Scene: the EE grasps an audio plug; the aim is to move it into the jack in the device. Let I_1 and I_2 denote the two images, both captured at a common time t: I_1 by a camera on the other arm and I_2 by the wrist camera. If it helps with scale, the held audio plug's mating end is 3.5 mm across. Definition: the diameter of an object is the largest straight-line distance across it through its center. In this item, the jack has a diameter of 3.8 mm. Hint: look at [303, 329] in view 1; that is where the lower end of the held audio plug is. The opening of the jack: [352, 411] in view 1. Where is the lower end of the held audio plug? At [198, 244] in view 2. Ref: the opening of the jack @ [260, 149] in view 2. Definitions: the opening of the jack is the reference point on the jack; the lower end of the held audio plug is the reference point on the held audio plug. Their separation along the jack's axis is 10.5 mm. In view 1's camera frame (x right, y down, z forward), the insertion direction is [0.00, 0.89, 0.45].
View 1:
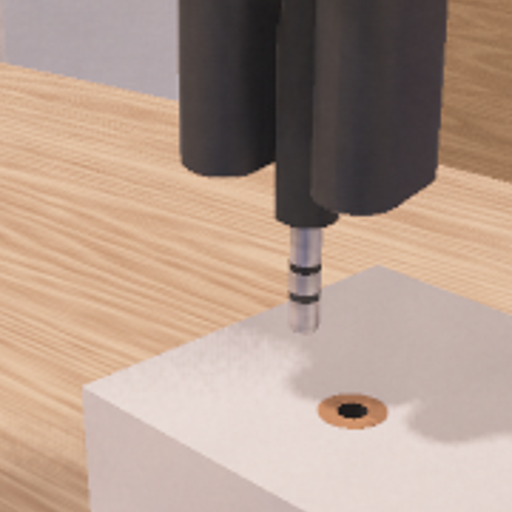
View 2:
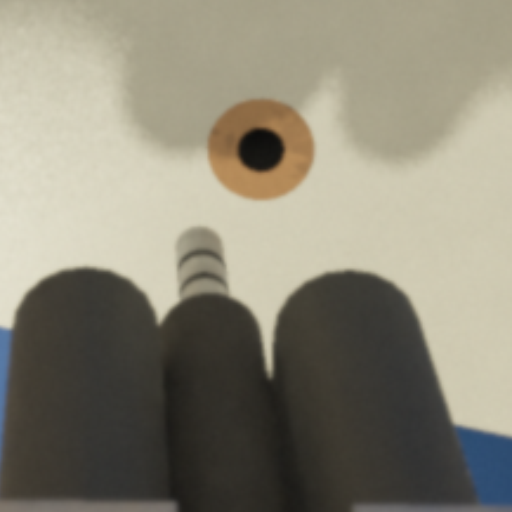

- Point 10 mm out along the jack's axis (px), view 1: [356, 333]
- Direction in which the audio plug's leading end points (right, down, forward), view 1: [0.00, 0.86, 0.51]
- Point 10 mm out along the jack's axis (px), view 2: [267, 198]
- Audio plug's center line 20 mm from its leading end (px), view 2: [214, 388]
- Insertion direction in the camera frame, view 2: [0.03, -0.21, 0.98]
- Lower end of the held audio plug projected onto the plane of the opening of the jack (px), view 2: [197, 190]
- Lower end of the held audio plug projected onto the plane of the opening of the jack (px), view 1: [301, 411]

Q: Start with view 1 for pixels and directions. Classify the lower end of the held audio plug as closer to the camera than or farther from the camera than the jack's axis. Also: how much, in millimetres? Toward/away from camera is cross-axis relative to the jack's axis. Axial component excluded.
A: 1 mm closer

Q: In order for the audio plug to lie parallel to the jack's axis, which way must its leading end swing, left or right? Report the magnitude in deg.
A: 0°

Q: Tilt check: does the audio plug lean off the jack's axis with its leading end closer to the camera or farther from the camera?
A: Farther

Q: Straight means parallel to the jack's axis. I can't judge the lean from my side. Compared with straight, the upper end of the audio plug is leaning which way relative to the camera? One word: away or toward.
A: toward

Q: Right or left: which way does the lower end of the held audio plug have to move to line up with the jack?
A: Right

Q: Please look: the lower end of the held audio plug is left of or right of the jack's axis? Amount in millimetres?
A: 6 mm left

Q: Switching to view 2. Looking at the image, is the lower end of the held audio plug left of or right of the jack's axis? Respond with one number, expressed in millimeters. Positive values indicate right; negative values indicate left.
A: -5

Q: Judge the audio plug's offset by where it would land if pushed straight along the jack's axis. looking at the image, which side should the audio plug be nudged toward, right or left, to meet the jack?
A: right
